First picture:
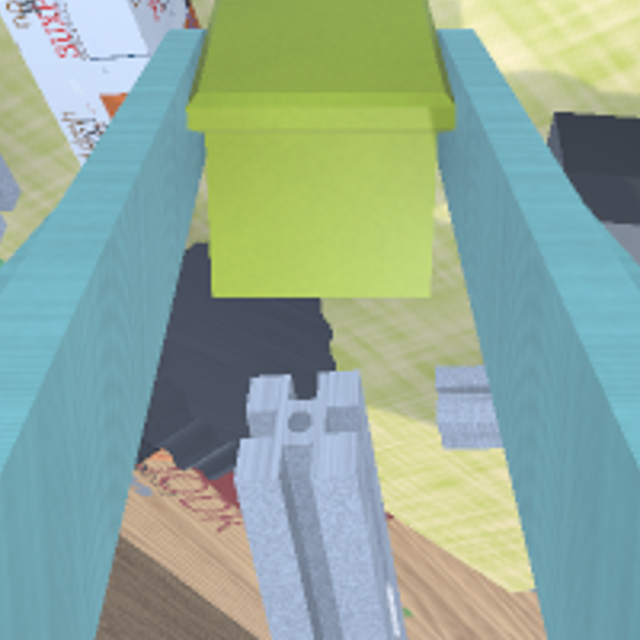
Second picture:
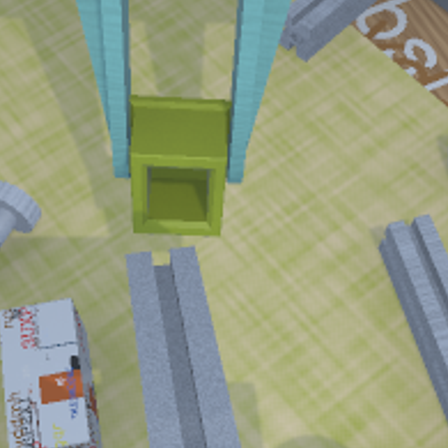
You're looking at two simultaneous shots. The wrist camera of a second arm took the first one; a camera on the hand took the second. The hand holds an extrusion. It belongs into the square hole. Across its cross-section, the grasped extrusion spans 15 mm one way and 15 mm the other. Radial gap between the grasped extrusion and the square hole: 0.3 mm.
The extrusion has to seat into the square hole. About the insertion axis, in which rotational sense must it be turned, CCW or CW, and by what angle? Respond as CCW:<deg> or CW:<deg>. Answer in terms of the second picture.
CW:3.9
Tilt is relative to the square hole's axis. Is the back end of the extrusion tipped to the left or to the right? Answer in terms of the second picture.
right
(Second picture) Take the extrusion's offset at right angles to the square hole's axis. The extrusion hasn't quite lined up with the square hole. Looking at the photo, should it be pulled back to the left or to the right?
It should be pulled back to the right.
